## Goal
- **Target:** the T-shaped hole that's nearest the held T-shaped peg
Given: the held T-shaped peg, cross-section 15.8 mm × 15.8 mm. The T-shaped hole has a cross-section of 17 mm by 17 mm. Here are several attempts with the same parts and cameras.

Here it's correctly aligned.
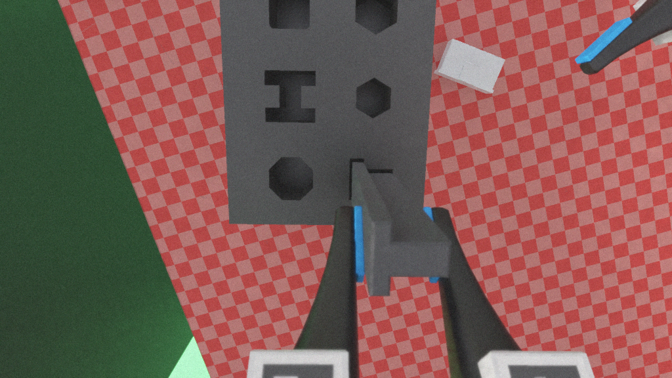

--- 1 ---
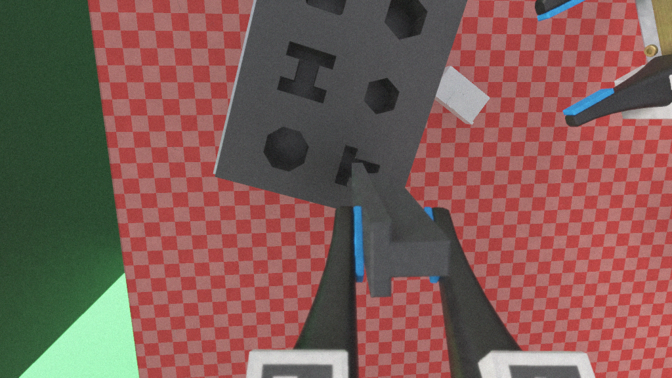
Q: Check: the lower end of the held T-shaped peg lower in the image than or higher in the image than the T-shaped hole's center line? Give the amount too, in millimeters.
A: 2 mm lower
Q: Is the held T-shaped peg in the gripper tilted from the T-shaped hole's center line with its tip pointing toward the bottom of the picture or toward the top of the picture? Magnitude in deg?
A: 0.9° down
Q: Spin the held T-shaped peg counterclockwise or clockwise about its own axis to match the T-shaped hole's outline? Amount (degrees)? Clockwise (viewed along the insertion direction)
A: 17.8° clockwise
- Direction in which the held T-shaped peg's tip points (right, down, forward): [-0.01, -0.21, 0.98]

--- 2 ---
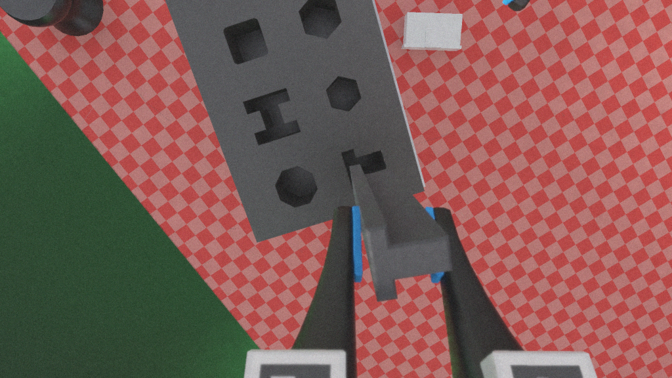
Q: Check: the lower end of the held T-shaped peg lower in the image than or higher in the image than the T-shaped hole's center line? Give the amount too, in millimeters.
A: 3 mm lower
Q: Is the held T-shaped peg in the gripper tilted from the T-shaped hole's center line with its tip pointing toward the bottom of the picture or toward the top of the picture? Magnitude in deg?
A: 0.0°
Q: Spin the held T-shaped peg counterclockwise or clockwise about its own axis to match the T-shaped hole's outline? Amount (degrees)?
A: 8.0° counterclockwise
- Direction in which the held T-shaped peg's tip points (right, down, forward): [-0.01, -0.21, 0.98]

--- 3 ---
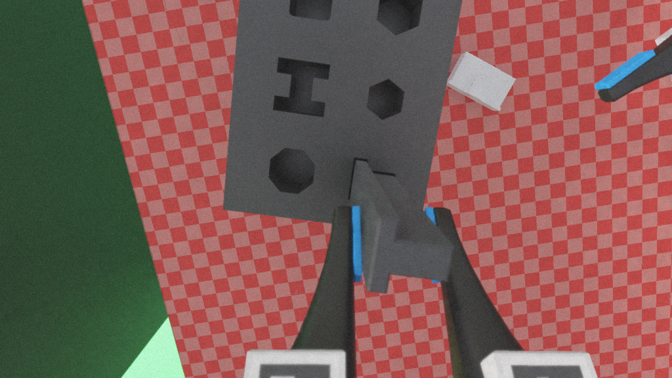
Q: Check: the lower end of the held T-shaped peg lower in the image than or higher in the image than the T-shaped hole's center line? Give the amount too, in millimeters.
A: 0 mm
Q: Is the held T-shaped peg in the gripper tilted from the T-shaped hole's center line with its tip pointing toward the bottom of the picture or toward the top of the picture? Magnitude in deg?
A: 0.1° down
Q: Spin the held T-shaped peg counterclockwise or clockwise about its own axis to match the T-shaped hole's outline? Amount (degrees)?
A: 0.0°
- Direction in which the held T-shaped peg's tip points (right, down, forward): [-0.02, -0.21, 0.98]

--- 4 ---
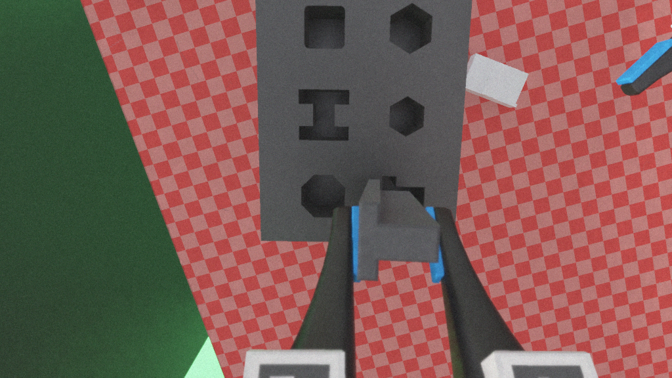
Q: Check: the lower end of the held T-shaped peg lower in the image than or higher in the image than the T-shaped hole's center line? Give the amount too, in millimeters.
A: 0 mm
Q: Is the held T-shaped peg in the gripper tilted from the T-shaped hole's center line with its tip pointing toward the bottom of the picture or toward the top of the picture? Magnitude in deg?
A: 6.4° down
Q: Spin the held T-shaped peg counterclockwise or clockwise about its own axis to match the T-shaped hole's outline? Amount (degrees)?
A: 0.0°
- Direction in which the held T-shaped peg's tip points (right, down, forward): [0.10, -0.08, 0.99]

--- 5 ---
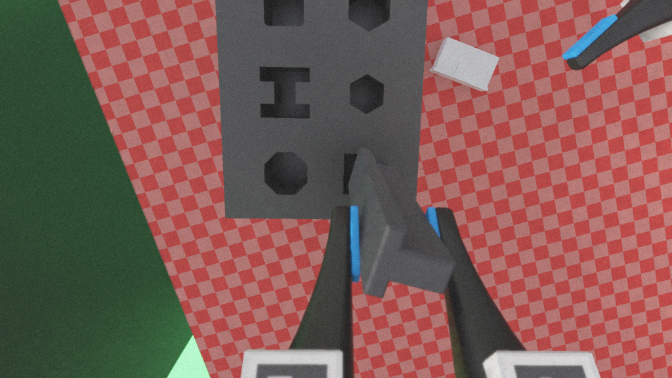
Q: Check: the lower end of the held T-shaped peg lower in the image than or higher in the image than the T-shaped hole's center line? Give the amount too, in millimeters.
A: 3 mm higher
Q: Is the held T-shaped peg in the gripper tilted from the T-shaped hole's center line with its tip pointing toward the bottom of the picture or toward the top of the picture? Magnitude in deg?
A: 4.8° up
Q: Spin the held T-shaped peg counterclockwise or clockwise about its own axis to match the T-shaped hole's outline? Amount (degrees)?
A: 15.1° counterclockwise
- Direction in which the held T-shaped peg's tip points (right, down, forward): [-0.02, -0.29, 0.96]

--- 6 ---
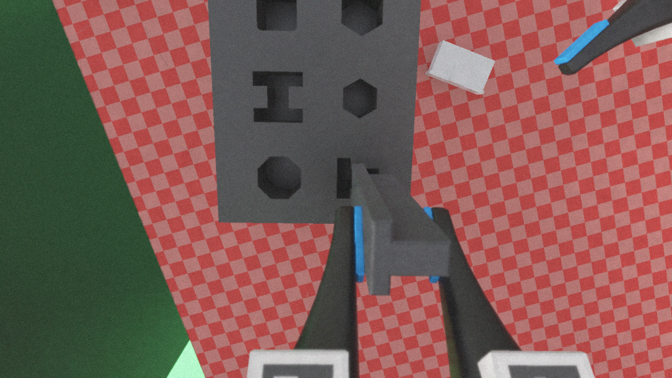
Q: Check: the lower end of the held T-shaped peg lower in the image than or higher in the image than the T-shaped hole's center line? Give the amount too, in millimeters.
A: 0 mm
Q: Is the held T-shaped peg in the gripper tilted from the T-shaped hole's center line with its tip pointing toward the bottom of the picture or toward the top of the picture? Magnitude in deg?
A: 0.2° down
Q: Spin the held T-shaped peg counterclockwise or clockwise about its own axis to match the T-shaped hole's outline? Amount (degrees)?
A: 0.0°
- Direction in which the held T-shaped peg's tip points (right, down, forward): [-0.02, -0.20, 0.98]

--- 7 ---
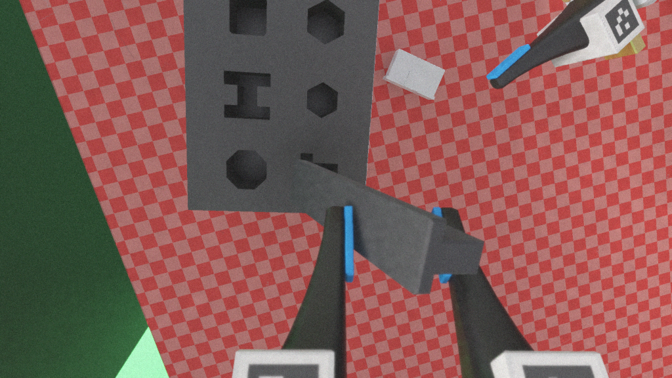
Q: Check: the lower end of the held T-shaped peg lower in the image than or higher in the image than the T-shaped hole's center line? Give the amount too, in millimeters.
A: 2 mm higher
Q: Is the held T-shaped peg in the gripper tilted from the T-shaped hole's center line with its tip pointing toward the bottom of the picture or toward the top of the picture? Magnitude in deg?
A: 1.0° up
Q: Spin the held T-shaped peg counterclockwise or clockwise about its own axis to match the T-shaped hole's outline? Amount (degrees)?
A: 7.3° counterclockwise
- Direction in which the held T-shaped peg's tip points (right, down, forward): [-0.42, -0.21, 0.88]
